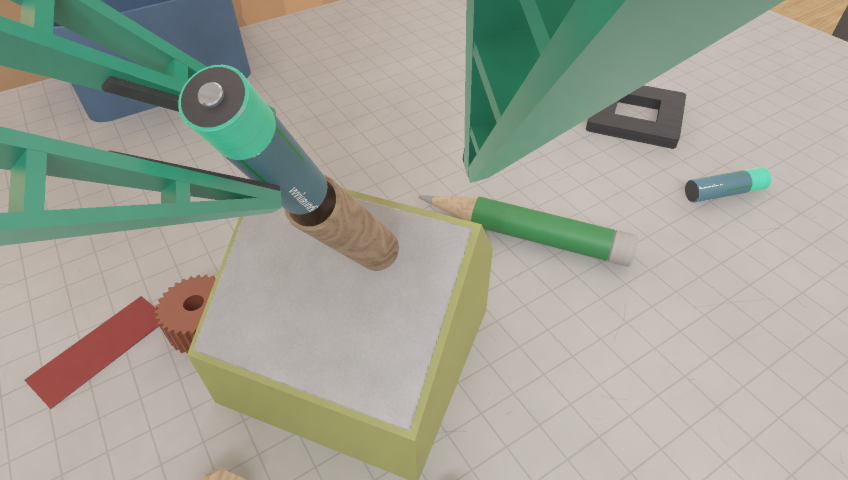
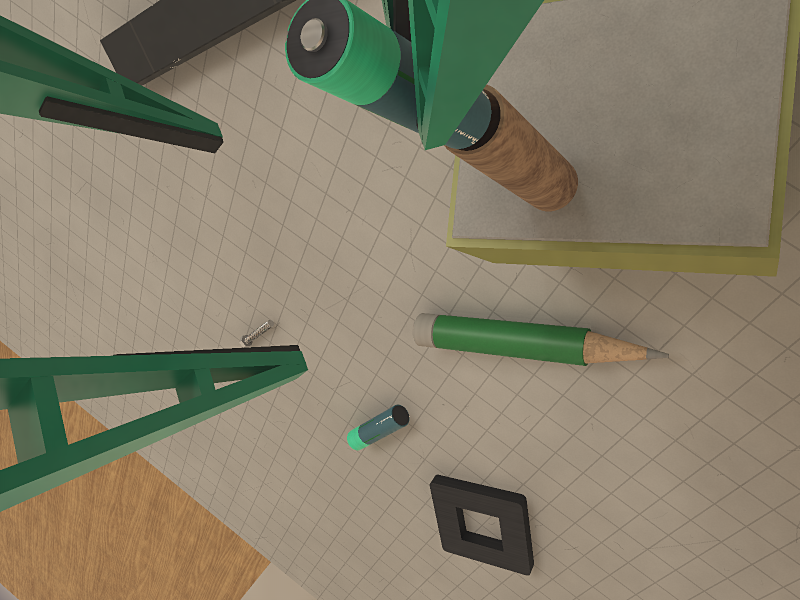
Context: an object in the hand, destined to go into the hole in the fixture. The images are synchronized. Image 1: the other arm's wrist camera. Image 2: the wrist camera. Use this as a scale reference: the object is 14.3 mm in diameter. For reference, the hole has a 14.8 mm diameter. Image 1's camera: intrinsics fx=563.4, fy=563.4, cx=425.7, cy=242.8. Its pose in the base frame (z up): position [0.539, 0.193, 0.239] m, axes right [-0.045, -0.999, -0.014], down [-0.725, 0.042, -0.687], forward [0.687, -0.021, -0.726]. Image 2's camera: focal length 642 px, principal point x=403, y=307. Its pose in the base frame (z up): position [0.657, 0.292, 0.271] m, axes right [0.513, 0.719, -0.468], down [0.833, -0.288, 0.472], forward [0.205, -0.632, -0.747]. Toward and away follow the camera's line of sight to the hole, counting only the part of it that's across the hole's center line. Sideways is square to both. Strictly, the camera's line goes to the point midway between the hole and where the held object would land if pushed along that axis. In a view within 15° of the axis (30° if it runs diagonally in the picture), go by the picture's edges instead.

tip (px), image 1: x=302, y=190
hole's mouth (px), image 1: x=311, y=201
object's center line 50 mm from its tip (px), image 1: x=212, y=96
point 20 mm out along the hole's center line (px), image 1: x=279, y=178
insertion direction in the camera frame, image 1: [0.21, 0.22, 0.95]
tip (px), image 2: x=462, y=117
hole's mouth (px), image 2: x=470, y=119
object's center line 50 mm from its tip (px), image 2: x=316, y=36
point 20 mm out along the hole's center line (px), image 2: x=431, y=87
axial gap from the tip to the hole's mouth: 5.6 mm
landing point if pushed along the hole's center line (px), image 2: x=472, y=125
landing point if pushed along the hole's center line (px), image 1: x=310, y=196
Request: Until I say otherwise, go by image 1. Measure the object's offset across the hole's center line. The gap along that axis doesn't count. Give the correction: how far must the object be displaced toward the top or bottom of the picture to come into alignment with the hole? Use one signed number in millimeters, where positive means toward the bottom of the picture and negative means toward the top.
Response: +1.5 mm
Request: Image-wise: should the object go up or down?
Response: Down
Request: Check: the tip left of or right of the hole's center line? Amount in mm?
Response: left, 0.3 mm
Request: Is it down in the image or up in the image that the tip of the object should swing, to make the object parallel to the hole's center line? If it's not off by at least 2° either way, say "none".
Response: up
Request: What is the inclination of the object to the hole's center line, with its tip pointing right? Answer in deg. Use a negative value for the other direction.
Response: -4
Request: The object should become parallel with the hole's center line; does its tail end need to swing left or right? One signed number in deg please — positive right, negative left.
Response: -4
